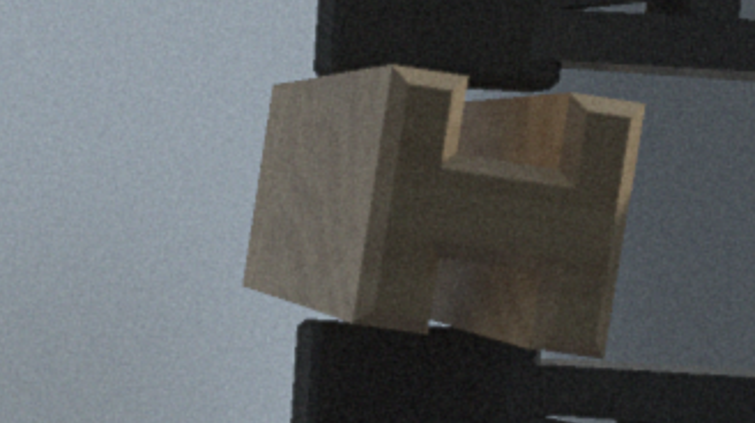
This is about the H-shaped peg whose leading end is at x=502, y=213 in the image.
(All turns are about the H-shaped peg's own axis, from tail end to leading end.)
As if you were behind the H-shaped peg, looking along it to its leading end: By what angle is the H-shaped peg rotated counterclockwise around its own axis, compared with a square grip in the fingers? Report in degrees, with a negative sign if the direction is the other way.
5
